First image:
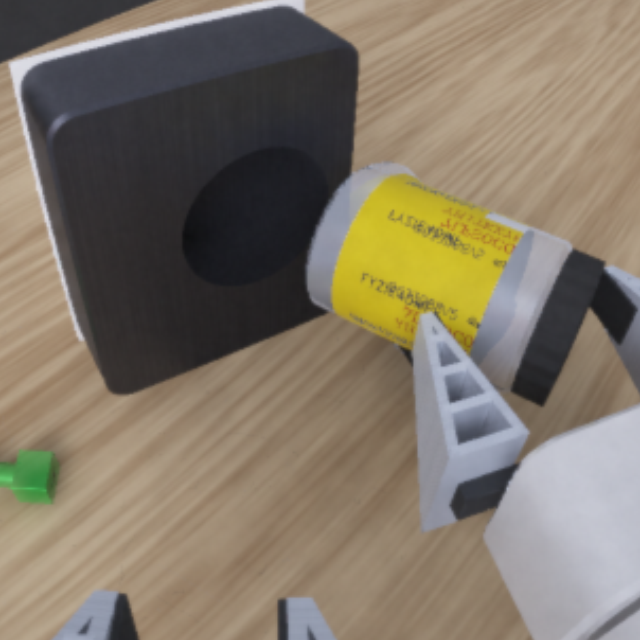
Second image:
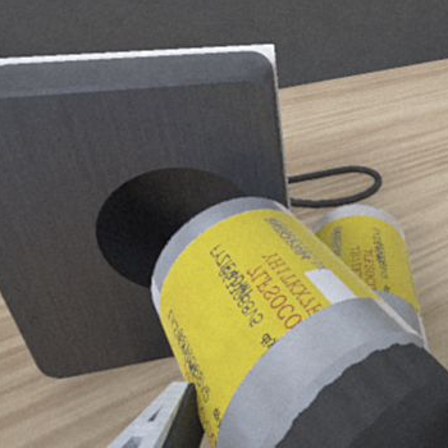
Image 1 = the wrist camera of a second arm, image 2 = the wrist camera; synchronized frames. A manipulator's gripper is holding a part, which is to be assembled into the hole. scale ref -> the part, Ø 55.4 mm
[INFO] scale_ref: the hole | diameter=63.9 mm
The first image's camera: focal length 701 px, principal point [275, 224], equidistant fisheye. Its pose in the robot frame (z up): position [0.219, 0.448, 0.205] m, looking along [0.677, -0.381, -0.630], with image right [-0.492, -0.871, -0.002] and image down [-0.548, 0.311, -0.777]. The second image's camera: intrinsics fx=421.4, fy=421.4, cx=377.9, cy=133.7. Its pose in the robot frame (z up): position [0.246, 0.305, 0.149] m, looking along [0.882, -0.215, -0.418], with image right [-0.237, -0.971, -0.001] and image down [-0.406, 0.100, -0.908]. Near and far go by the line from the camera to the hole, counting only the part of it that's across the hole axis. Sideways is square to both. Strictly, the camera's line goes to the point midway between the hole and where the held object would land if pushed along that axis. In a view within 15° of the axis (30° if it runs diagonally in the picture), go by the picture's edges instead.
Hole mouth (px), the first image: [258, 220]
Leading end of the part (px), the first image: [344, 234]
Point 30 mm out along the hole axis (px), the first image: [298, 266]
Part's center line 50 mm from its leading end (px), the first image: [467, 287]
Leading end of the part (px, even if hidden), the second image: [232, 262]
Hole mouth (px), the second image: [182, 234]
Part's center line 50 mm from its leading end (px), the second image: [296, 354]
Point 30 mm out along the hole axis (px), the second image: [168, 285]
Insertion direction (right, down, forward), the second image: [-0.24, -0.41, 0.88]
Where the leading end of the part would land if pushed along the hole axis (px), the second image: [236, 221]
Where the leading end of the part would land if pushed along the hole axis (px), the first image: [307, 197]
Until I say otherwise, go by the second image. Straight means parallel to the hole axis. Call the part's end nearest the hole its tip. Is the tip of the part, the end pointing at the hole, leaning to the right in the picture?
No
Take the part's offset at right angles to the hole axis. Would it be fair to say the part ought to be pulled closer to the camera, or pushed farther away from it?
pushed
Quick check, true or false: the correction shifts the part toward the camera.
False
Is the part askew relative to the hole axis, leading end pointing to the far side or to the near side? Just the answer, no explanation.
Far side
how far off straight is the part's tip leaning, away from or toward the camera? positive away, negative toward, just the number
+8.4°
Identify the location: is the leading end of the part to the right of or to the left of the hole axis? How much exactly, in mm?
Right, 20 mm
